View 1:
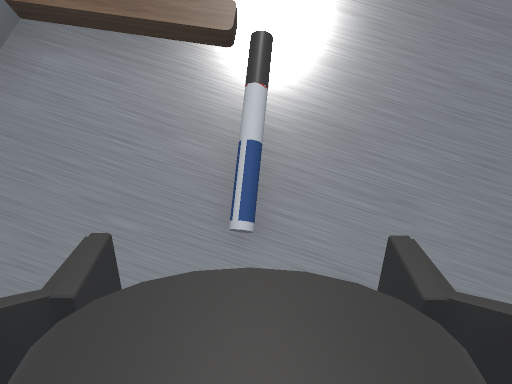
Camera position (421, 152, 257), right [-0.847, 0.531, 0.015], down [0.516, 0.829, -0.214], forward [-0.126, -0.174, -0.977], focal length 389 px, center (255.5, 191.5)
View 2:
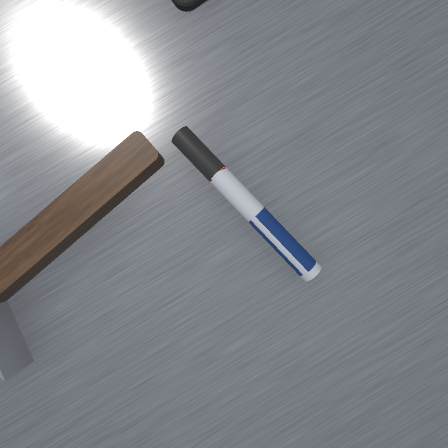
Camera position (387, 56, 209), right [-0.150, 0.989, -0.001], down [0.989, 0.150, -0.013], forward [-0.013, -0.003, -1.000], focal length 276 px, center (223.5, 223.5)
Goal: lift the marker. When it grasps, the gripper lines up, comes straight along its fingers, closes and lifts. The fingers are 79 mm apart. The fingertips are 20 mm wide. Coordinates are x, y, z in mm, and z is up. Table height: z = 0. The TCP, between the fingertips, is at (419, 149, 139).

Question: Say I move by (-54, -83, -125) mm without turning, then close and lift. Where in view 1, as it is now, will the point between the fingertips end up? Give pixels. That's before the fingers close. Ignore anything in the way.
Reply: (253, 119)

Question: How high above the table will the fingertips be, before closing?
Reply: 14 mm

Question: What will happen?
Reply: It's held firmly, and lifts cleanly.

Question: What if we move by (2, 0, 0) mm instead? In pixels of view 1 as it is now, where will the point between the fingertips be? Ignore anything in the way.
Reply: (243, 269)

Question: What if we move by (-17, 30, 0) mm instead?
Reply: (355, 322)

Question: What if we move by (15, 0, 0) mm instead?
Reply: (206, 293)

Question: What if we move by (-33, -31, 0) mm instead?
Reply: (284, 128)
